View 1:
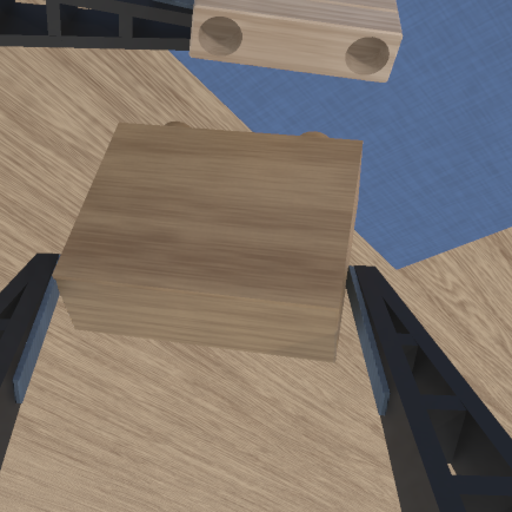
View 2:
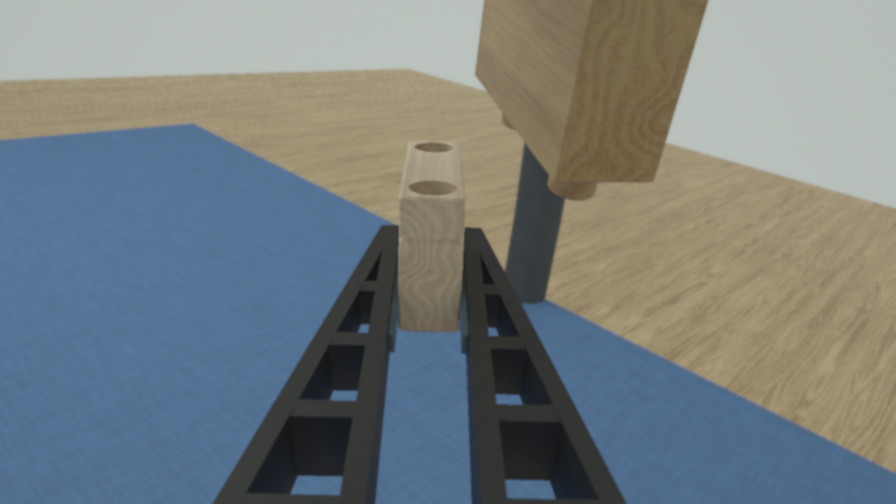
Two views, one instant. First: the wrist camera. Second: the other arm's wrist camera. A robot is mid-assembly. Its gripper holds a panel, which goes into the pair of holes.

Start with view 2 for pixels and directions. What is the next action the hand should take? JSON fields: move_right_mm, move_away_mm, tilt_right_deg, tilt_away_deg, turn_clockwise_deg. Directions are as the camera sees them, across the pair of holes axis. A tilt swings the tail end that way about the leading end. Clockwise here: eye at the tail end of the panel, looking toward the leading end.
{"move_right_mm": -22.9, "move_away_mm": 5.1, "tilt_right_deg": -4, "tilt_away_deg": 9, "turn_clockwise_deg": 12}
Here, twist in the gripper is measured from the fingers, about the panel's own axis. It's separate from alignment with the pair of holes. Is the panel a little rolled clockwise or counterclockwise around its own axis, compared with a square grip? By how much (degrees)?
7° counterclockwise
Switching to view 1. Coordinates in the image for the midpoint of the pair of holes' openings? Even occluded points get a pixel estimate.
[294, 46]
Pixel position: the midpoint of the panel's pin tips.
[246, 139]
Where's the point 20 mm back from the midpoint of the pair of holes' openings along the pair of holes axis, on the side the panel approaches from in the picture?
[296, 104]
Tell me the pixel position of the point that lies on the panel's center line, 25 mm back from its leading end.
[224, 218]
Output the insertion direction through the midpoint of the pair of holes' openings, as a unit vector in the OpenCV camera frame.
[0.04, -0.78, 0.62]
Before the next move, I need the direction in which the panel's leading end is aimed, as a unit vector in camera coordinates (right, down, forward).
[0.20, -0.79, 0.58]
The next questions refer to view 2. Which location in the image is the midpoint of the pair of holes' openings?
[433, 165]
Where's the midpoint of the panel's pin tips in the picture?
[543, 154]
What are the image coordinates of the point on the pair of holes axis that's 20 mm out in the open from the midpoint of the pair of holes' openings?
[436, 70]
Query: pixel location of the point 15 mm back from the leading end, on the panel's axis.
[557, 82]
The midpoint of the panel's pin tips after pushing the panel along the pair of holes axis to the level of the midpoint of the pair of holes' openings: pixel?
[540, 178]
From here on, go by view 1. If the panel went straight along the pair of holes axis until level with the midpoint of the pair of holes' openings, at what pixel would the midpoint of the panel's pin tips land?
[246, 125]
